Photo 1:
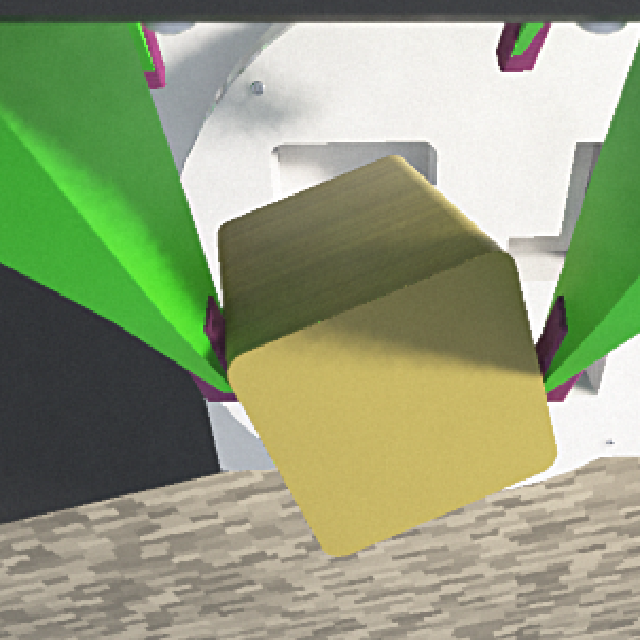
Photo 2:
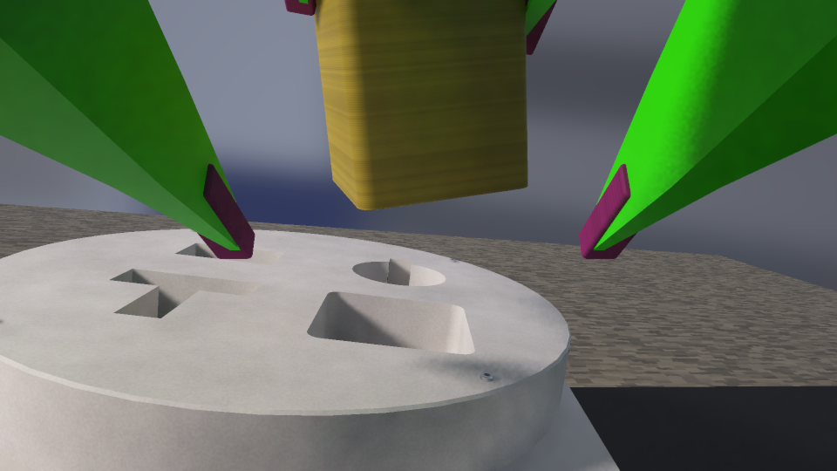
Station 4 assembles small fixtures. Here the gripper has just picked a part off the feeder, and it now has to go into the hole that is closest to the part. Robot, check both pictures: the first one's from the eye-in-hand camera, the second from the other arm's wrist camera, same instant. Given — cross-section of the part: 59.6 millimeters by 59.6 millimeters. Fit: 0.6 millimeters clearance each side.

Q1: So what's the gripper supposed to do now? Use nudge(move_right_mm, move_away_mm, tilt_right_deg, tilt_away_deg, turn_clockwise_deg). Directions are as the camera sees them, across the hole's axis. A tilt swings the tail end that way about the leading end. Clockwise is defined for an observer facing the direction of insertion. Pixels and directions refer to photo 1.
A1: nudge(5.0, 8.5, -11, 8, 17)
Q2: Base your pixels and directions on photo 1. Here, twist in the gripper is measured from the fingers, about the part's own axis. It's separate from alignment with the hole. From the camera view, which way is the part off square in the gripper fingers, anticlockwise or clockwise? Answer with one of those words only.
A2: anticlockwise
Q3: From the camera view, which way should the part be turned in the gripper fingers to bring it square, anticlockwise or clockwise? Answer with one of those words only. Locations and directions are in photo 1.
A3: clockwise
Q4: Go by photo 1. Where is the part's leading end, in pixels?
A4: (342, 277)
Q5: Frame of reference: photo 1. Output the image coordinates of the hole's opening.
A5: (355, 221)
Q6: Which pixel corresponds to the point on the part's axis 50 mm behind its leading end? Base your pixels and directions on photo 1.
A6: (379, 354)
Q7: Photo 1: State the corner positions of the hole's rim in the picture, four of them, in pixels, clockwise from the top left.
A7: (268, 144), (438, 140), (431, 287), (284, 291)
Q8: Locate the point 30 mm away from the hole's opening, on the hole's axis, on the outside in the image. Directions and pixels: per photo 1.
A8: (357, 259)
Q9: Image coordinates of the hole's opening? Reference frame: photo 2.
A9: (393, 319)
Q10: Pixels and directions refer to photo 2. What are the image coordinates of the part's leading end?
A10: (423, 182)
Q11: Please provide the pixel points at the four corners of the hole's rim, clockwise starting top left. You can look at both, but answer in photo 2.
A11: (329, 290), (462, 305), (476, 355), (304, 336)
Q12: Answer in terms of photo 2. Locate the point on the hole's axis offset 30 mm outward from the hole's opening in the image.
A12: (402, 246)
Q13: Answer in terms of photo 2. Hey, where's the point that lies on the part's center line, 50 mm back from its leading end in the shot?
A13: (413, 40)
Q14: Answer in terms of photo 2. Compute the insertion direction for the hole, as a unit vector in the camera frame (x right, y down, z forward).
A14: [-0.12, 0.98, 0.17]
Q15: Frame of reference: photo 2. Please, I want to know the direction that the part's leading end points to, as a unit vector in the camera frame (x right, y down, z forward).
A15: [0.07, 0.95, 0.30]
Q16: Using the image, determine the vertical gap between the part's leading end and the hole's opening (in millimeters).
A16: 57 mm
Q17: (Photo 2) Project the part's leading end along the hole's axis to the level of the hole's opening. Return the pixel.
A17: (405, 327)
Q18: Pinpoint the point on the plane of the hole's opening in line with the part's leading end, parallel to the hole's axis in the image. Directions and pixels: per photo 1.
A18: (342, 200)
